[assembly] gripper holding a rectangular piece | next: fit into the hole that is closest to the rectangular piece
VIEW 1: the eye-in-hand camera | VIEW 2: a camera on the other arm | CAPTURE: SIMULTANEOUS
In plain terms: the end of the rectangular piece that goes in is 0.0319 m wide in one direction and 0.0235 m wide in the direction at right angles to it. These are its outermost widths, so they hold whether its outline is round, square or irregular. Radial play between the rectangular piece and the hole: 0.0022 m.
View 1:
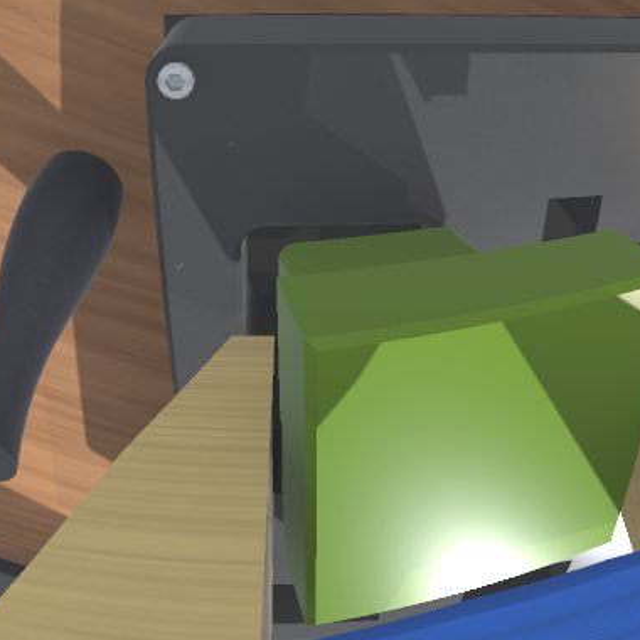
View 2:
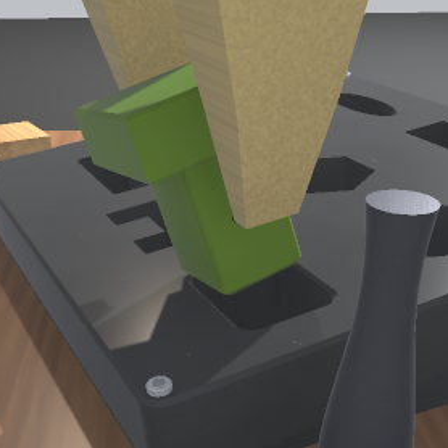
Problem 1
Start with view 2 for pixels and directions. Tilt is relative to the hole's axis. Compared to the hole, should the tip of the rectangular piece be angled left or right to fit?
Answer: Left.

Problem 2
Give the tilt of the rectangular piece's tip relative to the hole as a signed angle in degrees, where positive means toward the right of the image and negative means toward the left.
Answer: +12°

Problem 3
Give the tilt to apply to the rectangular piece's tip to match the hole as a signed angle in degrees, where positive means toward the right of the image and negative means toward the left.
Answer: -12°

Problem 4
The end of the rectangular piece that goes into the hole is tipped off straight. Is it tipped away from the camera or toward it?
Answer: toward

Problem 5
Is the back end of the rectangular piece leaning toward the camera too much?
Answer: No

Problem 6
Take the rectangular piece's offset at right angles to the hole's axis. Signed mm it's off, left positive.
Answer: 5 mm

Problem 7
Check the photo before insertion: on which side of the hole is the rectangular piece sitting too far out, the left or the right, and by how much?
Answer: The left, 5 mm

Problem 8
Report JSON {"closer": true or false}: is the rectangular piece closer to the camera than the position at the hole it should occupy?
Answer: {"closer": false}
